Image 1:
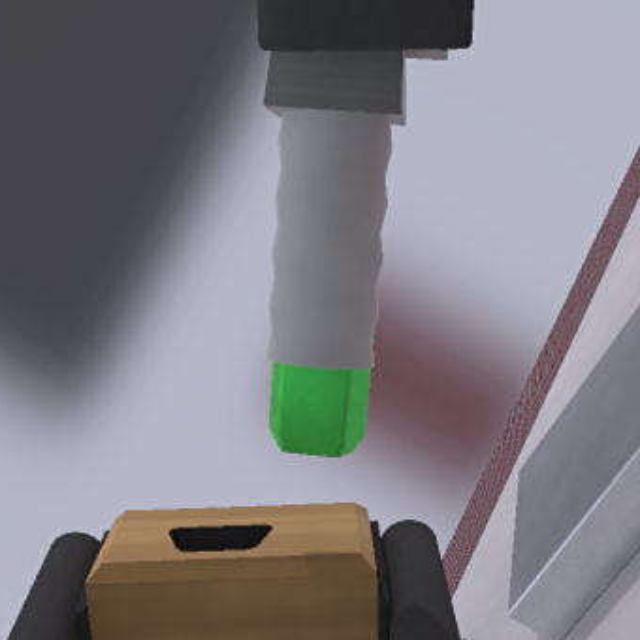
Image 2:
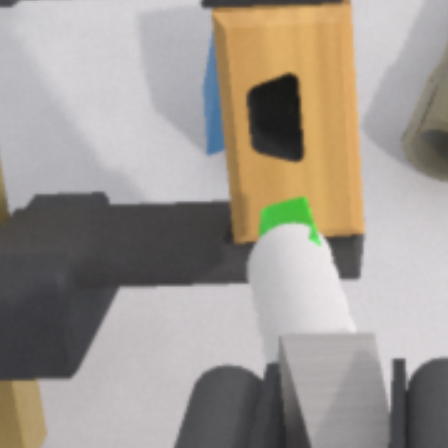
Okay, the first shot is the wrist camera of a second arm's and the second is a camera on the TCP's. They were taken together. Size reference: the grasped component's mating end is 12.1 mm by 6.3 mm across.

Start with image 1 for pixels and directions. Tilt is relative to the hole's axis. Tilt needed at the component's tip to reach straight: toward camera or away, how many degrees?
Away, 6°
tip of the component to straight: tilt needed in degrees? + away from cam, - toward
+6°
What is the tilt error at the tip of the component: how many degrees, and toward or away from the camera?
6° toward the camera
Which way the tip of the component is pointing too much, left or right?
It points too much to the left.
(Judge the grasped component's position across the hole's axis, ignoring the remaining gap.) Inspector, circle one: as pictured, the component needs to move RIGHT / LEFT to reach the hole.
Left
